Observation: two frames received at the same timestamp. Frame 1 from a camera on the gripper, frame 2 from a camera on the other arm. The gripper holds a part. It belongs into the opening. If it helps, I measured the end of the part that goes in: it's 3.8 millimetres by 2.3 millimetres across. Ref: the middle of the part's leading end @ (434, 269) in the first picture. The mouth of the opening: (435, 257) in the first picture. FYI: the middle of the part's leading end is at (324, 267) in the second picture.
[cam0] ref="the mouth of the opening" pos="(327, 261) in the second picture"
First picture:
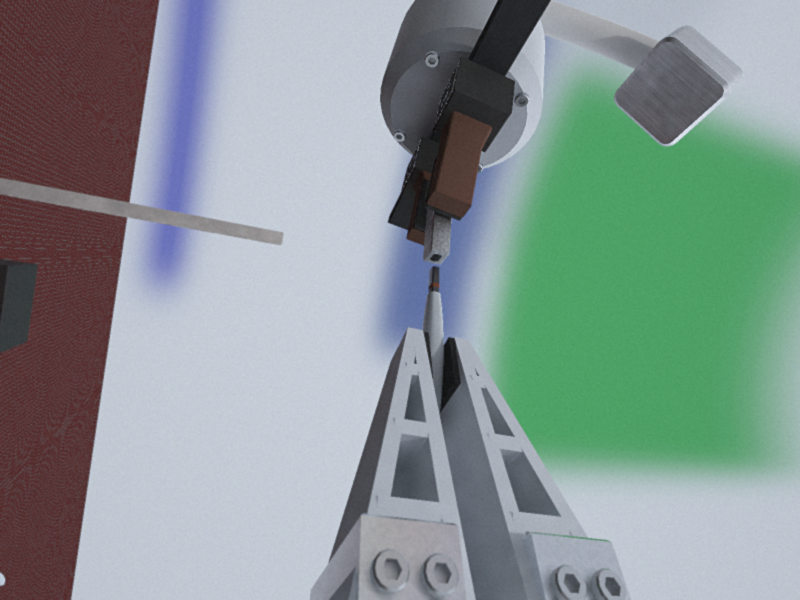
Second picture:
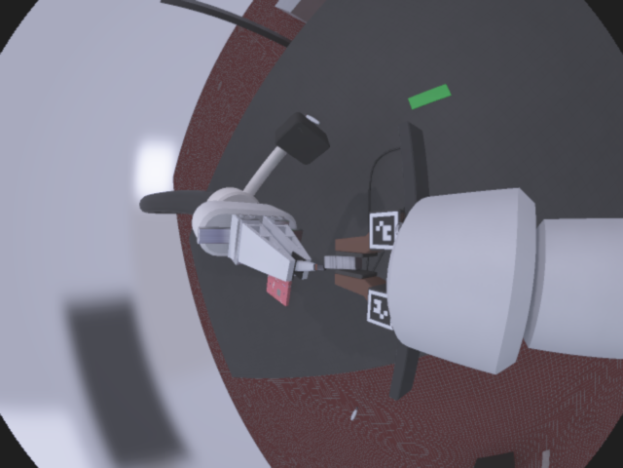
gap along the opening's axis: 1.8 mm
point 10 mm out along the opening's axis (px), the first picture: (433, 287)
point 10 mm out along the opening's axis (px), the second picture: (317, 261)

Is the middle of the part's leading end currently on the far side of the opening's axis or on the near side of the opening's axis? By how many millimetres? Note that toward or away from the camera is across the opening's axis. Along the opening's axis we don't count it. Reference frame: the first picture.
far side, 3.7 mm
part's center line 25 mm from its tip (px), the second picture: (299, 265)
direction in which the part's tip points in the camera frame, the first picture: [0.06, -0.91, 0.42]

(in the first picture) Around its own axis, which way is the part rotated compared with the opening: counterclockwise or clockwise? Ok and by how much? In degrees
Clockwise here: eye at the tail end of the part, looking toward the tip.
Can't tell exactly from this view: probably between 15.0° clockwise and 21.0° counterclockwise. I'd look again from closer, or from another side.
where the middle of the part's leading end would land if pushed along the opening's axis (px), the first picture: (434, 263)
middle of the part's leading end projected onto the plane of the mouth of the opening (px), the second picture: (326, 267)

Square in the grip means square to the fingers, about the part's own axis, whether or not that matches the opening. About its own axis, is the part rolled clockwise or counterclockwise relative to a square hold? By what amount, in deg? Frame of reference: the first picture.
Unclear from this view: probably between 7.0° clockwise and 30.0° counterclockwise. A closer look or another angle would help.

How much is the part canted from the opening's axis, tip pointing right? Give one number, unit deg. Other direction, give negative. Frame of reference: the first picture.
-2.3

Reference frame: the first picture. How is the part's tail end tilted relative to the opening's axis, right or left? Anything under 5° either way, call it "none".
none

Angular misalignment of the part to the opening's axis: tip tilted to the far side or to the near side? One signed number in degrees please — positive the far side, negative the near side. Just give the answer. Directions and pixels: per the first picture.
-0.4
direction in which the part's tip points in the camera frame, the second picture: [0.66, -0.06, -0.75]
